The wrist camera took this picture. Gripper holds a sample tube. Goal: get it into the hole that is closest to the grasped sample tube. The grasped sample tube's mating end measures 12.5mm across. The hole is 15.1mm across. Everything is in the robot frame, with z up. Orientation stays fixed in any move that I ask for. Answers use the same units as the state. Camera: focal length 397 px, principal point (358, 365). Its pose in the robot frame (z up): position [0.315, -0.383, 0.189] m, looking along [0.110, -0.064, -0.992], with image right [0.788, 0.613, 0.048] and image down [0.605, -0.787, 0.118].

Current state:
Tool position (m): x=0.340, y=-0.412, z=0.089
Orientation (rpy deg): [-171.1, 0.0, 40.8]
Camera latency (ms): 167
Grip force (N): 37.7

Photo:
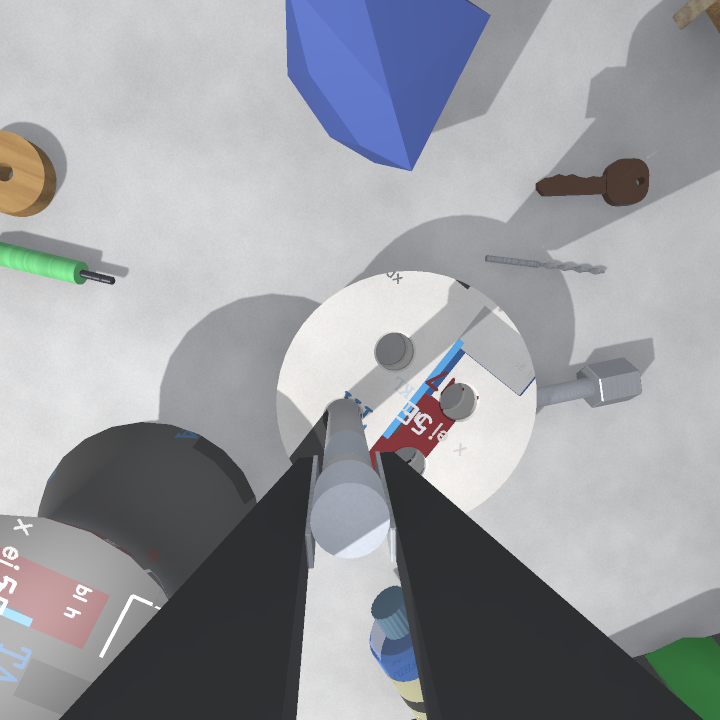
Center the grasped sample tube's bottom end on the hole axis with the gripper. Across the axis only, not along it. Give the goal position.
x=0.340, y=-0.413, z=0.089
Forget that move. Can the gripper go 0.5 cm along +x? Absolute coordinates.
x=0.345, y=-0.412, z=0.089
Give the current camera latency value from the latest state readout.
167 ms
